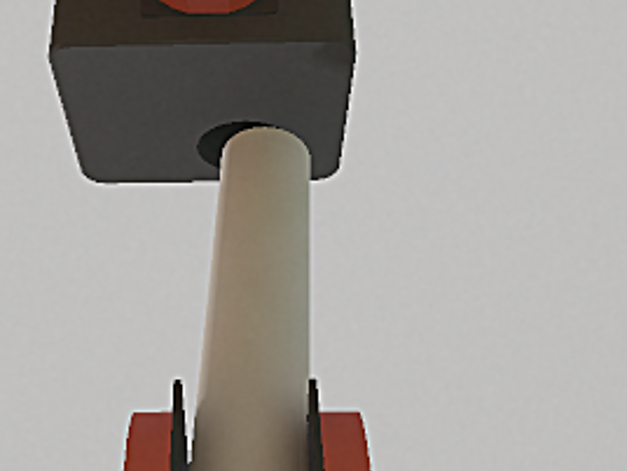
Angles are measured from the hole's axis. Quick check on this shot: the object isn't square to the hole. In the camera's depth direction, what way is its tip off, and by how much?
Away from the camera, 16°
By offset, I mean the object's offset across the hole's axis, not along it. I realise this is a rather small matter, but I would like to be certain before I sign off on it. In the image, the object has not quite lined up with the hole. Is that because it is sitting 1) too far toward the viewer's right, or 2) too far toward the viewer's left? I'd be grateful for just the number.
1
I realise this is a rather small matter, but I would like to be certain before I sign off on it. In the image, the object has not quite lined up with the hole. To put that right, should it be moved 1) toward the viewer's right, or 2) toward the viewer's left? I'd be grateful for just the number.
2
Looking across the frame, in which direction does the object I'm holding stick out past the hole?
To the right.
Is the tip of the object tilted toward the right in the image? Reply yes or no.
yes
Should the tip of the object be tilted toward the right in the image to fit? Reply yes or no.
no
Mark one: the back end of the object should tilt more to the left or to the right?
right
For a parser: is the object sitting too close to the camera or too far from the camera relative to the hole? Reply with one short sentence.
It is too close to the camera.
